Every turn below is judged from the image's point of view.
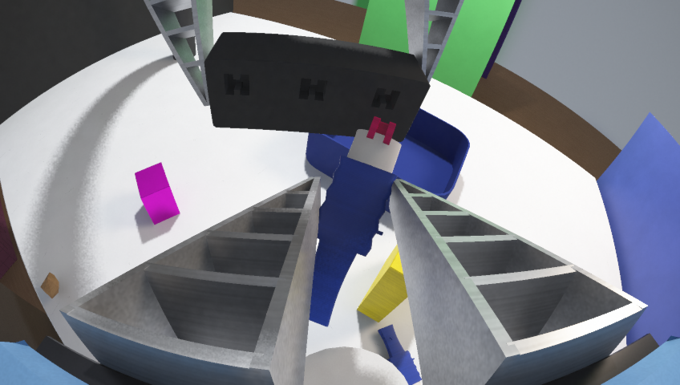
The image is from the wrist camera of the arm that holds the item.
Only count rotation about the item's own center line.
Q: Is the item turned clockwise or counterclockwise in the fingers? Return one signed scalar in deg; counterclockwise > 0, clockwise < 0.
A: 3
